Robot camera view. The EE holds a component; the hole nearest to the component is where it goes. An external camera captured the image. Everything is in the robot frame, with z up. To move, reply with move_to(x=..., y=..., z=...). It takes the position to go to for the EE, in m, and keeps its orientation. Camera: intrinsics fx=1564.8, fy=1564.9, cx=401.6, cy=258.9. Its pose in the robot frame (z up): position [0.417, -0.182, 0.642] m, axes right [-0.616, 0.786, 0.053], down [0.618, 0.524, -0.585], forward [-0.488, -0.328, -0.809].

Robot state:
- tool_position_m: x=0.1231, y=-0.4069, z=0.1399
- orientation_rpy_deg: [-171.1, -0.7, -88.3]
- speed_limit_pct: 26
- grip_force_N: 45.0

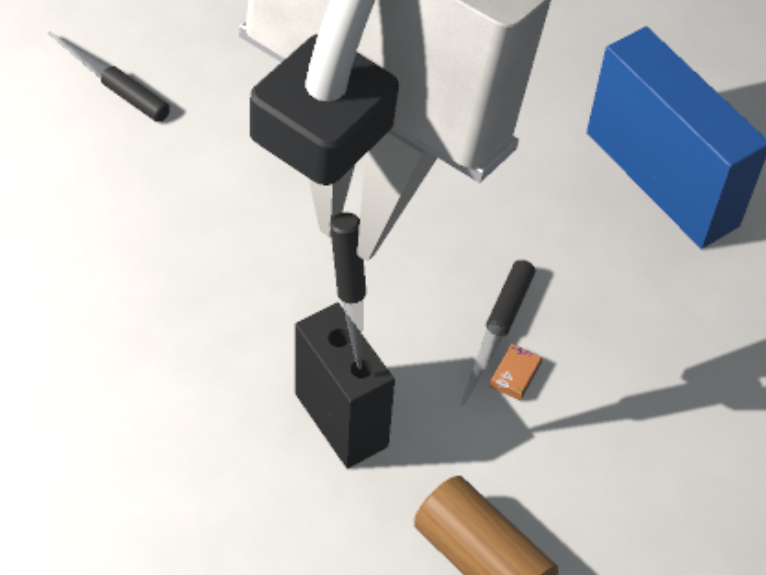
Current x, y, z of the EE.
x=0.1231, y=-0.4069, z=0.1399
